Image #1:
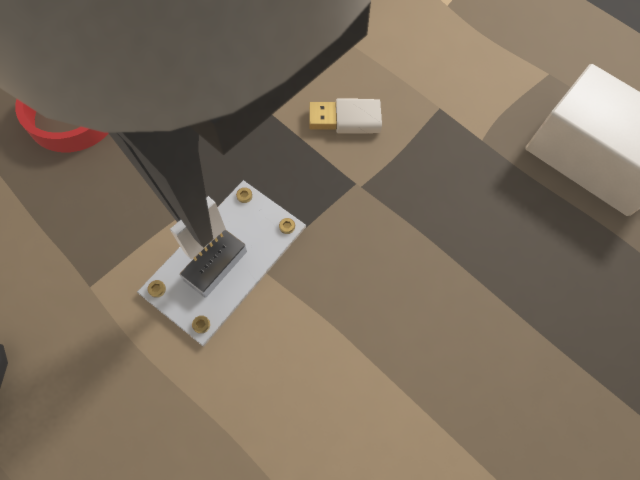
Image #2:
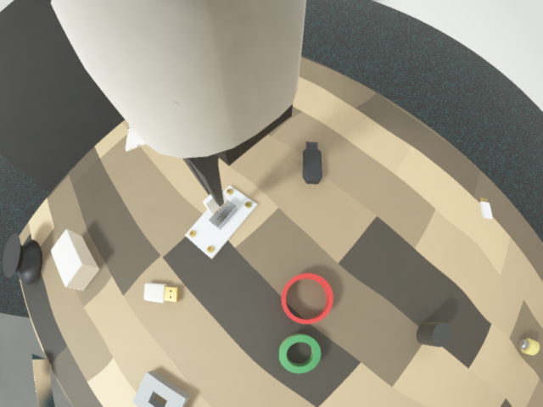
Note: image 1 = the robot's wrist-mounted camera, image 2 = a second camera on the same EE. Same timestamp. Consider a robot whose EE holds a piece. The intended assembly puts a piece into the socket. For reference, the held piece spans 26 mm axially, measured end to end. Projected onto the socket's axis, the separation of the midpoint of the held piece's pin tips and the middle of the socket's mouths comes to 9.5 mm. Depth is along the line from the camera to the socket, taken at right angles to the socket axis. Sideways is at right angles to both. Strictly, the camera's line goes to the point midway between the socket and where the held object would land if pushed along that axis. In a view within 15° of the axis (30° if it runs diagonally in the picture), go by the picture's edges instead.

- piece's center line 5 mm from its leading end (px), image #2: (218, 206)
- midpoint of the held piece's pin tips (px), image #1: (208, 247)
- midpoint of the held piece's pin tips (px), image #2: (219, 209)
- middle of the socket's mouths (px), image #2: (222, 213)
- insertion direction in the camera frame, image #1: [-0.04, 0.39, 0.92]
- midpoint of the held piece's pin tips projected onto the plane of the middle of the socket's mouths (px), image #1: (212, 257)
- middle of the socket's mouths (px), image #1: (212, 259)
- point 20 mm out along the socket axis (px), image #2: (216, 203)
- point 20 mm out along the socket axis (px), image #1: (203, 238)
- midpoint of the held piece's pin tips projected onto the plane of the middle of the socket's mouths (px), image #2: (222, 213)

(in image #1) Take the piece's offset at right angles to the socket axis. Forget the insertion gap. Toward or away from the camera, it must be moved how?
Toward the camera
